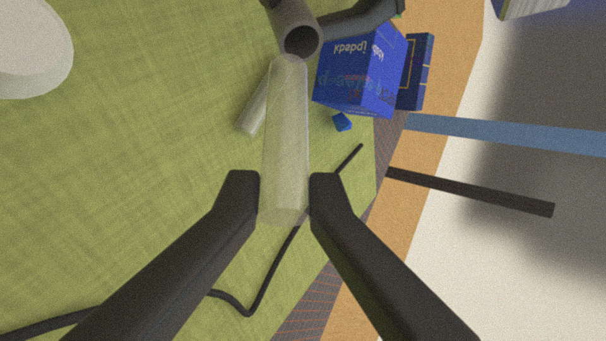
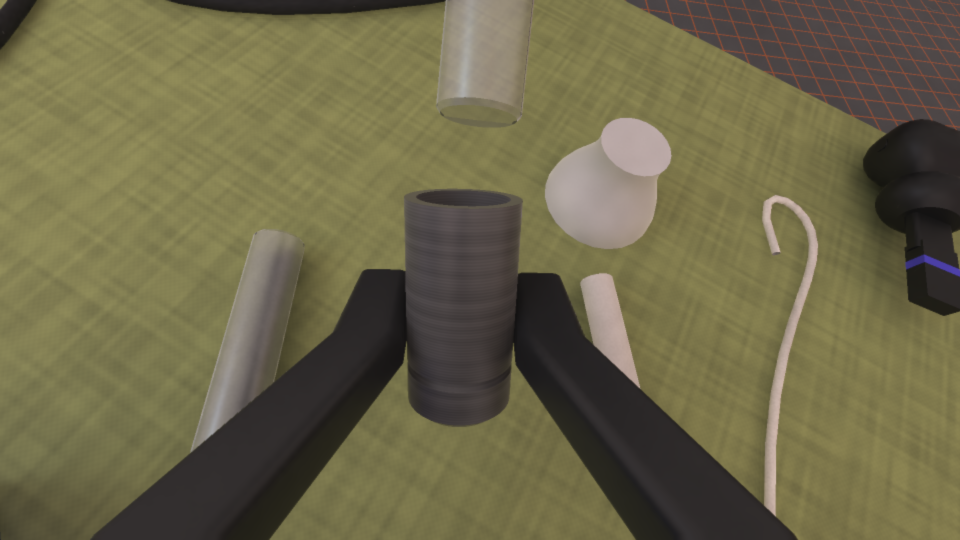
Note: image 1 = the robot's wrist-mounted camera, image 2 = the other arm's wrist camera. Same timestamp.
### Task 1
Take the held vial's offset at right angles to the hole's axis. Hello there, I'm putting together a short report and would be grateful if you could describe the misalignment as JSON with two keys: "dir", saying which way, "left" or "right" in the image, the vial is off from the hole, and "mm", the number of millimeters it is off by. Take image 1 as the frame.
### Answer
{"dir": "left", "mm": 9}
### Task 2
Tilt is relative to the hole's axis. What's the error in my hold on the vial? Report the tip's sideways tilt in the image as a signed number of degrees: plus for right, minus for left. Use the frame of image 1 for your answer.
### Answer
15°
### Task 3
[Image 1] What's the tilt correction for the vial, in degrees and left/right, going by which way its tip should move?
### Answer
15° left
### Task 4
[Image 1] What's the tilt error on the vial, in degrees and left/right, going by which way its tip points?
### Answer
15° right
